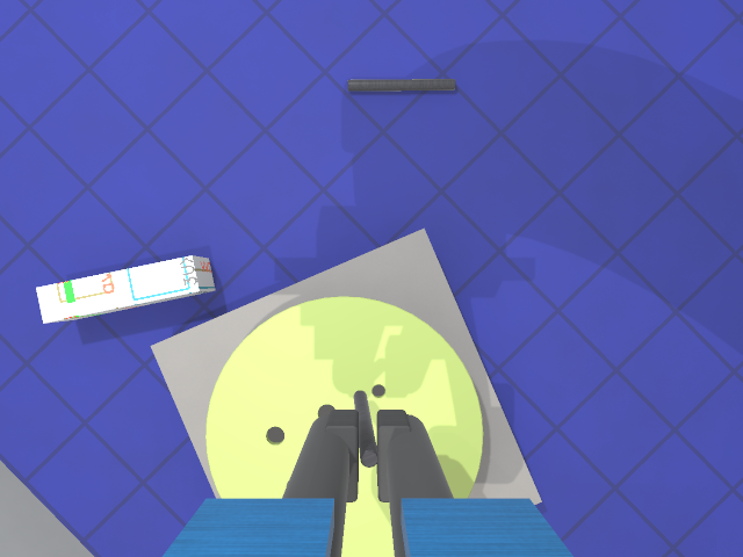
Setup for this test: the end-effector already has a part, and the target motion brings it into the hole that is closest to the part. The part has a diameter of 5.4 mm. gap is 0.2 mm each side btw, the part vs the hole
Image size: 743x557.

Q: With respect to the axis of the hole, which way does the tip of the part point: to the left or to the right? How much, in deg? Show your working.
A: Tip at [360, 396]
50 mm back along its center line: [368, 452]
If it were straight, that would be at [357, 436]
The difference has a component of 11.1 px to the right
At about 3.35 px/mm, that's 11.1 / 3.35 = 3.3 mm
Its back end leans asin(3.3 / 50) = 4° that way, so its tip points to the left
=> 4° left

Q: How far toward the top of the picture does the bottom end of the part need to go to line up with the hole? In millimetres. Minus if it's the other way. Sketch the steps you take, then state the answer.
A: Tip at [360, 396], hole at [378, 391]
Gap along the axis ≈ 10.6 mm
Pushed straight in, it lands at [360, 390]
Its miss has a component of 0.9 px toward the top of the picture
Scale that way ≈ 2.34 px/mm
Offset = 0.9 / 2.34 = 0.4 mm
=> -0.4

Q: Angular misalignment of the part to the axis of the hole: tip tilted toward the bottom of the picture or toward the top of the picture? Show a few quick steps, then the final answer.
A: Tip at [360, 396]
50 mm back along its center line: [368, 452]
If it were straight, that would be at [357, 436]
The difference has a component of 16.6 px toward the bottom of the picture
At about 3.35 px/mm, that's 16.6 / 3.35 = 5.0 mm
Its back end leans asin(5.0 / 50) = 6° that way, so its tip points toward the top of the picture
=> Up
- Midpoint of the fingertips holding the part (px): [367, 442]
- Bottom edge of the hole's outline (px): [378, 398]
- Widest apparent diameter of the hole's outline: 13 px
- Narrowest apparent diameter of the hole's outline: 13 px
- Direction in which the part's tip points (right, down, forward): [-0.07, -0.10, 0.99]
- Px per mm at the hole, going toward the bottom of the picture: 2.3
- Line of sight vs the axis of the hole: 13°
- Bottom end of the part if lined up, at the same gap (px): [379, 397]
